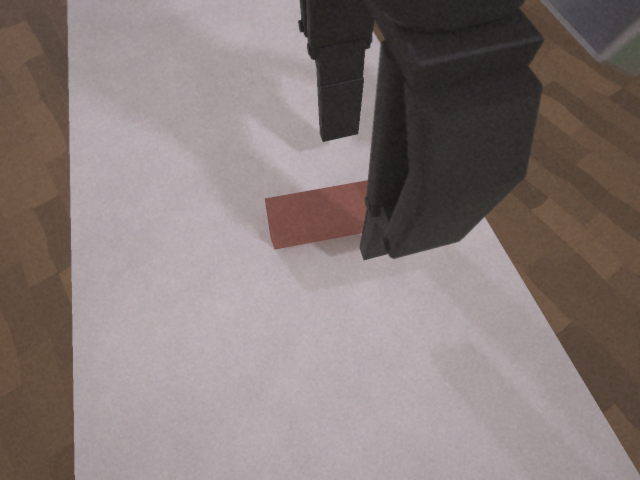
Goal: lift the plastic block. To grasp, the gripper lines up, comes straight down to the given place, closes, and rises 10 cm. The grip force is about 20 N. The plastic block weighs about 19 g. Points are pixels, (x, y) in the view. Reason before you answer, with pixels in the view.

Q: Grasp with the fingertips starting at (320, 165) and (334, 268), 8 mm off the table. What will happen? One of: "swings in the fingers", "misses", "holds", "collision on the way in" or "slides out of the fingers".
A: Way in: clear.
The fingers overlap it by 6 mm from their tips.
Width at the pads: 24 mm
Once gripped, the pads press on it head-on.
Weight: about 19 g
Center of mass: (328, 213), 1 mm horizontally from the middle of where it's gripped
The pads can hold that.
Answer: holds
